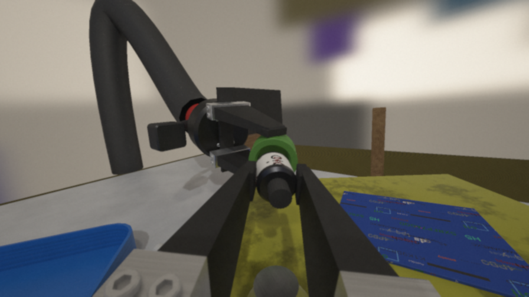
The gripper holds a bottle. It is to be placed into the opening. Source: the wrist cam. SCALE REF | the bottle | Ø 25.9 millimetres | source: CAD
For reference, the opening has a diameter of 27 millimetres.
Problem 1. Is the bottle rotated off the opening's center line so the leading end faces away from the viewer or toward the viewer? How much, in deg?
away, 1 degree
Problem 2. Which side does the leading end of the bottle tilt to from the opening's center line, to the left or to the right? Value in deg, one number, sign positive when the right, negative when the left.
-9
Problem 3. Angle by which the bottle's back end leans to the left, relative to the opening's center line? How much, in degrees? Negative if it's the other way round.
-9
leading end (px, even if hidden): (272, 166)
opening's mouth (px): (272, 162)
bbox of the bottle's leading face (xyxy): [257, 153, 286, 179]
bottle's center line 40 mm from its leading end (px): (280, 197)
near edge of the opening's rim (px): (274, 146)
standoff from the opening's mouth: 0.0133 m
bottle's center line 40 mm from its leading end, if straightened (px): (268, 197)
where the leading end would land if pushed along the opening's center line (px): (272, 159)
